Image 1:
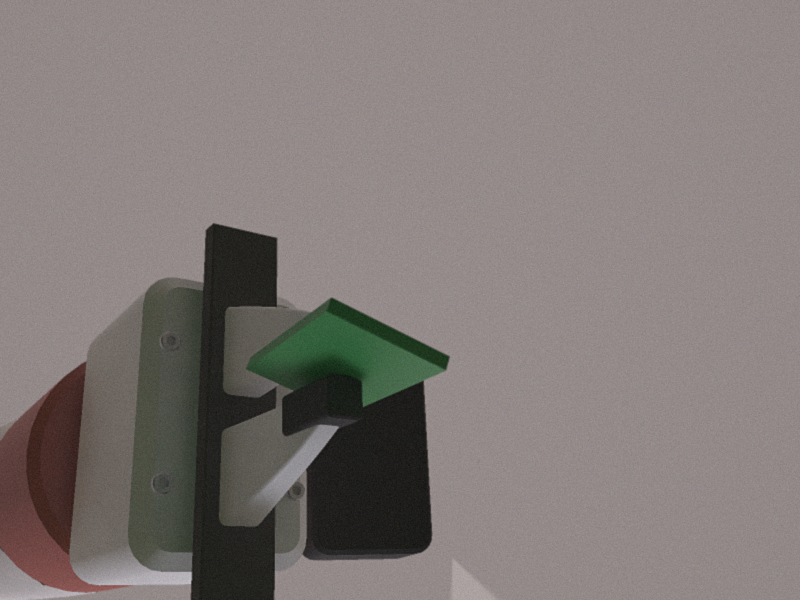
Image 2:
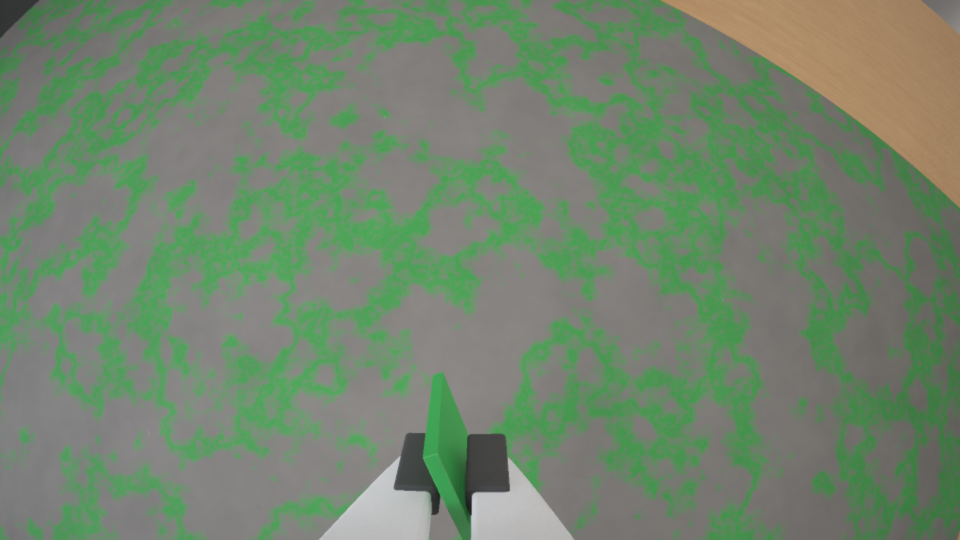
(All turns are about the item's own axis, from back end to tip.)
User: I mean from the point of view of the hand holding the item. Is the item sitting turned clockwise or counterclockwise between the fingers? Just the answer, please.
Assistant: counterclockwise

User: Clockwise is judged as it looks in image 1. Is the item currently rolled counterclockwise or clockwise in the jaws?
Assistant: clockwise

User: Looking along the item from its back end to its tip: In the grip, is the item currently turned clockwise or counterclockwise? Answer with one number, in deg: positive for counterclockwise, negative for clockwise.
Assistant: 19.3

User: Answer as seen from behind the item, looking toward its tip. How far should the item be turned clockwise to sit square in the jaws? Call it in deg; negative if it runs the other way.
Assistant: 19.3
